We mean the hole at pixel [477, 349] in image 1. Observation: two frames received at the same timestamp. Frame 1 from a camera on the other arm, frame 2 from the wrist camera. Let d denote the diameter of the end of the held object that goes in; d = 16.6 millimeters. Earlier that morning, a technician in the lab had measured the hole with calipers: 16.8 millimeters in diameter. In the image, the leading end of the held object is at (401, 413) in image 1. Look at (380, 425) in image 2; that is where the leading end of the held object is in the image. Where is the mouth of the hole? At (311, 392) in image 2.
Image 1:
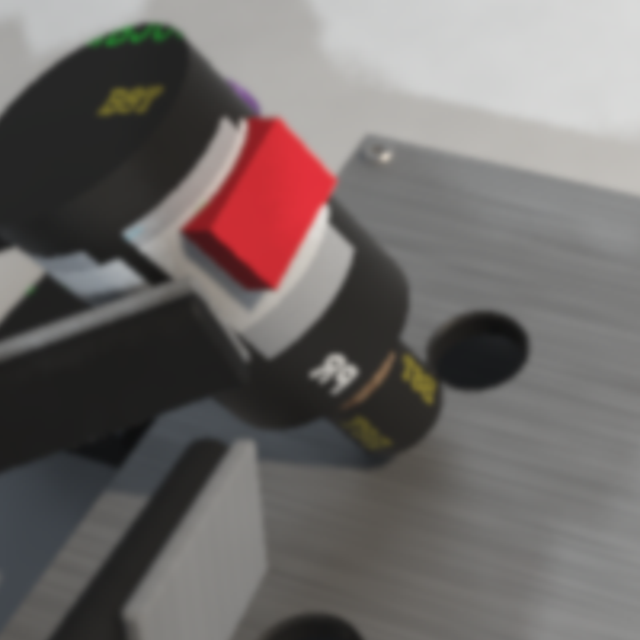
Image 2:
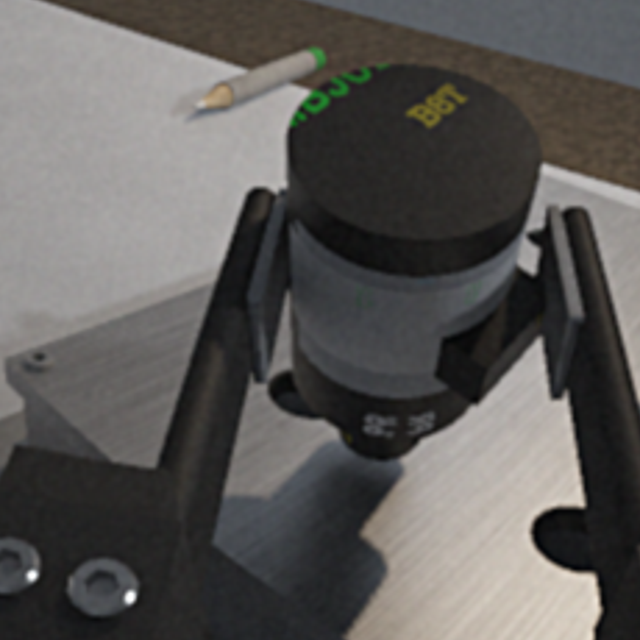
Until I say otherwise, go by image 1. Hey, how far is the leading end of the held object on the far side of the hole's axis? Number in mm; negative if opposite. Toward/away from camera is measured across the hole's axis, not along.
-14.2
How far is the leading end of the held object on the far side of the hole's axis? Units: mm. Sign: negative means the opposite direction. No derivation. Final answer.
-14.2
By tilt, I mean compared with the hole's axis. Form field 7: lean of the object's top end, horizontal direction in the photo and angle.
Left, 23.0°
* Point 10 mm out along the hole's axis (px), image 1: (471, 313)
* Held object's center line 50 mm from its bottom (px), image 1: (199, 229)
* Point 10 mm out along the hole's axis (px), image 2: (316, 353)
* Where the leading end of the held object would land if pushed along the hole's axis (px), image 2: (376, 447)
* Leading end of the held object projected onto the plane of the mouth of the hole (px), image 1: (406, 433)
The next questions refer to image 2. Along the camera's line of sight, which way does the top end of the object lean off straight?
Toward the camera
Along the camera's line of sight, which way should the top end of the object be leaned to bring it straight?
Away from the camera
